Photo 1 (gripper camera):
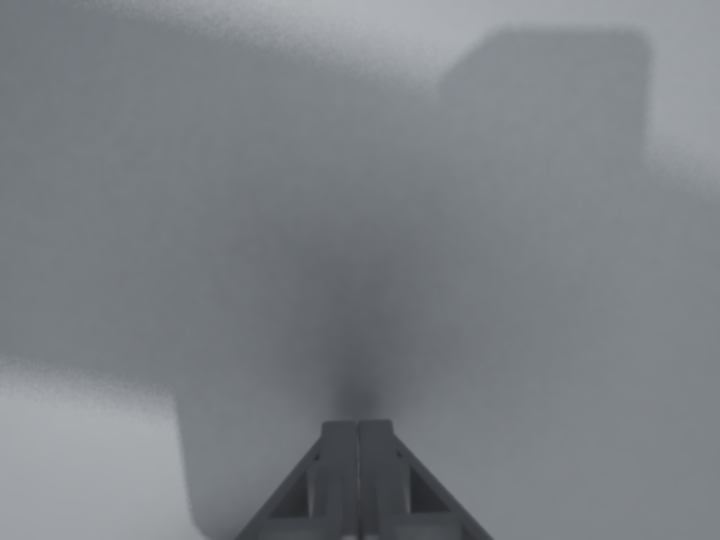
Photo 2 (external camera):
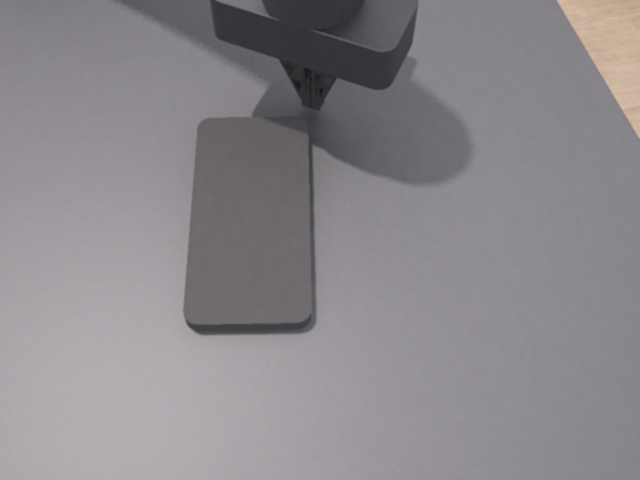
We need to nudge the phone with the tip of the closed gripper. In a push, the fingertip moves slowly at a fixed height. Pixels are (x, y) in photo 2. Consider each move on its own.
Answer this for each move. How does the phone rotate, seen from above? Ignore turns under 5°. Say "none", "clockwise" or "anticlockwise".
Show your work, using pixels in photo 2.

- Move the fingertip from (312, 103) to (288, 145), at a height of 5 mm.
Center of mass: (250, 215)
Looking along the push, its line passes 2 mm right of the center of mass.
That leaves almost no lever to turn it.
Answer: none

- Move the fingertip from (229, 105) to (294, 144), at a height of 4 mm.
Center of mass: (250, 215)
Looking along the push, its line passes 63 mm left of the center of mass.
Pushing on the left turns it clockwise.
Answer: clockwise

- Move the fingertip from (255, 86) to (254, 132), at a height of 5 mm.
Center of mass: (250, 215)
Looking along the push, its line passes 1 mm left of the center of mass.
That leaves almost no lever to turn it.
Answer: none

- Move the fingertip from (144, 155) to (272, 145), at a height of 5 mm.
Center of mass: (250, 215)
Looking along the push, its line passes 56 mm left of the center of mass.
Pushing on the left turns it clockwise.
Answer: clockwise

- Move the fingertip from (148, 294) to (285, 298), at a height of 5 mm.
Center of mass: (250, 215)
Looking along the push, its line passes 59 mm right of the center of mass.
Pushing on the right turns it counterclockwise.
Answer: anticlockwise

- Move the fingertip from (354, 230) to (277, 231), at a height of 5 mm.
Center of mass: (250, 215)
Looking along the push, its line passes 12 mm left of the center of mass.
Pushing on the left turns it clockwise.
Answer: clockwise

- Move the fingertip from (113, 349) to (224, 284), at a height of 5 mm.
Center of mass: (250, 215)
Looking along the push, its line passes 34 mm right of the center of mass.
Pushing on the right turns it counterclockwise.
Answer: anticlockwise

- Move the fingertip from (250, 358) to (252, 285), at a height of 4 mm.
Center of mass: (250, 215)
Looking along the push, its line passes 2 mm right of the center of mass.
That leaves almost no lever to turn it.
Answer: none
